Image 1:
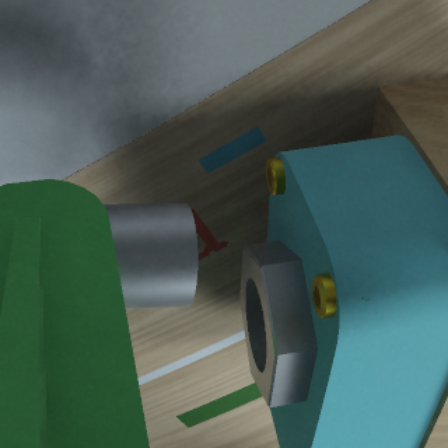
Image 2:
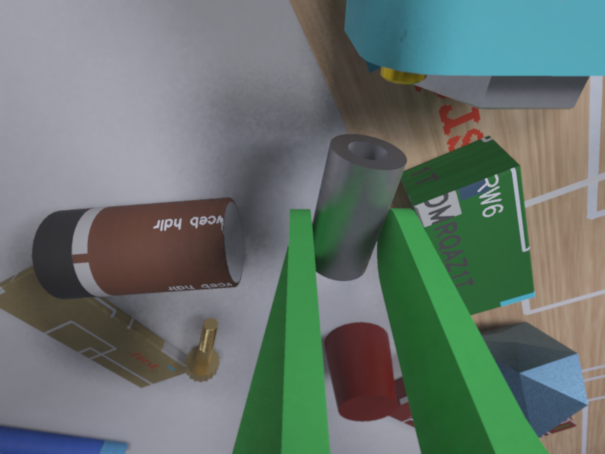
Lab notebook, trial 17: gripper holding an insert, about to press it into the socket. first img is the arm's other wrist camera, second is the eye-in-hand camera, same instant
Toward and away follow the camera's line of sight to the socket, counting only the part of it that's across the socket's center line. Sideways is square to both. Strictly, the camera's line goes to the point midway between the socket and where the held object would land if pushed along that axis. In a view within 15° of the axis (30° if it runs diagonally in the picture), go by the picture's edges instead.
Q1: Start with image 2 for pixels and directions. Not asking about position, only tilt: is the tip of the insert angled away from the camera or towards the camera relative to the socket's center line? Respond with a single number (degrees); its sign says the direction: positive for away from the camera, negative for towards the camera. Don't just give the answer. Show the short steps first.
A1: Tip at [368, 150]
20 mm back along its center line: [344, 230]
If it were straight, that would be at [357, 230]
The difference has a component of 4.2 px towards the camera
At about 2.81 px/mm, that's 4.2 / 2.81 = 1.5 mm
Its back end leans asin(1.5 / 20) = 4° that way, so its tip points away from the camera
=> 4
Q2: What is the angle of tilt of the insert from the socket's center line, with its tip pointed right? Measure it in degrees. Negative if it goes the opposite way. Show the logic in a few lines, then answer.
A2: Tip at [368, 150]
20 mm back along its center line: [344, 230]
If it were straight, that would be at [357, 230]
The difference has a component of 11.5 px left
At about 4.37 px/mm, that's 11.5 / 4.37 = 2.6 mm
Its back end leans asin(2.6 / 20) = 7° that way, so its tip points right
=> 7
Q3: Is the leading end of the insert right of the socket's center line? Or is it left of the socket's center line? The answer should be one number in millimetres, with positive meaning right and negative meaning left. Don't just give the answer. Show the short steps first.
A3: Tip at [368, 150], socket at [490, 84]
Gap along the axis ≈ 11.9 mm
Pushed straight in, it lands at [377, 87]
Its miss has a component of 109.8 px left
Scale that way ≈ 5.97 px/mm
Offset = 109.8 / 5.97 = 18.4 mm
=> -18.4
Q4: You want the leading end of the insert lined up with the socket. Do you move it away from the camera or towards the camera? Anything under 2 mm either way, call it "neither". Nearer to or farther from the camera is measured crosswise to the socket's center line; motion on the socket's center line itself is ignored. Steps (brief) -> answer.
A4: Image 2: tip at [368, 150], socket at [490, 84]
Image 1: tip at [185, 254], socket at [255, 325]
Let g be the gap along the axis, d the offset away from image 2's camera, and s the offset to the right in image 2
s ≈ -18.4 mm
In image 2 it looks 14.4 mm out along the axis: 0.97 g - 0.25 d - 0.03 s = 14.4
In image 1 it looks -11.7 mm across the axis (down is positive): -0.49 d + 0.87 s = -11.7
Solving: g = 12.0 mm, d = -8.8 mm
=> away
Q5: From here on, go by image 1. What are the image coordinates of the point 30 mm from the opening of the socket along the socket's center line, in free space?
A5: [76, 348]
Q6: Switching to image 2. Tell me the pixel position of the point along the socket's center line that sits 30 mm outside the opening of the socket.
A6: [444, 218]
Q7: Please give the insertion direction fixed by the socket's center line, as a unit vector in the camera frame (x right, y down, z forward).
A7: [0.01, -0.78, -0.63]
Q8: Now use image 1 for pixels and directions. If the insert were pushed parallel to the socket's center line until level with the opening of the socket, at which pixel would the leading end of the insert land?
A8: [265, 243]
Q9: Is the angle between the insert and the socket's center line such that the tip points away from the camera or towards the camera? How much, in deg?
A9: 7 degrees away
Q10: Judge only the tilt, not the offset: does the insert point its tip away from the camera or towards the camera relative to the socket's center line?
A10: away
